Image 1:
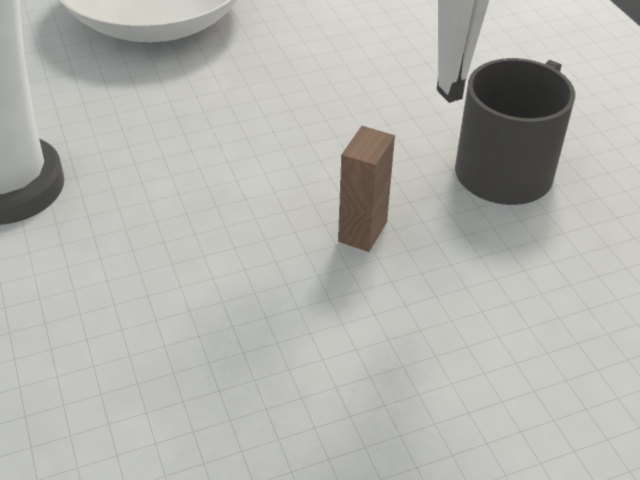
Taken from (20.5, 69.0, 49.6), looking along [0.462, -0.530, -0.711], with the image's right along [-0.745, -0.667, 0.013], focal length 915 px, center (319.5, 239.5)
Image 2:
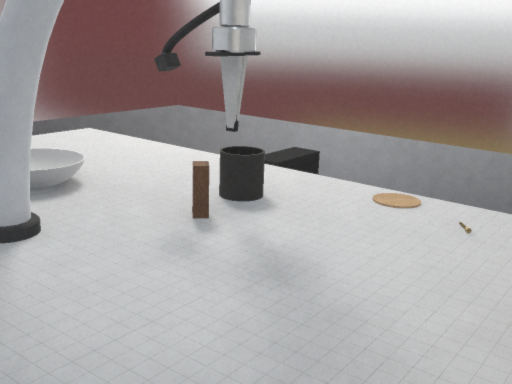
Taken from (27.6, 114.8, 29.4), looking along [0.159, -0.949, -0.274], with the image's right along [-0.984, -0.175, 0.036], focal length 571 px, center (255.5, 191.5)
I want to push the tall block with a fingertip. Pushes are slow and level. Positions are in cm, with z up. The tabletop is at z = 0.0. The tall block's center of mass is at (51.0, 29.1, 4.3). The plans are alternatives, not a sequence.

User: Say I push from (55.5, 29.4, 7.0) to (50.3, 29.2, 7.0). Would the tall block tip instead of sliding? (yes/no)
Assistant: yes

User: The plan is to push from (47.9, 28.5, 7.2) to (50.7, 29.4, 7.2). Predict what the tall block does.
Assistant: It starts to tip over.
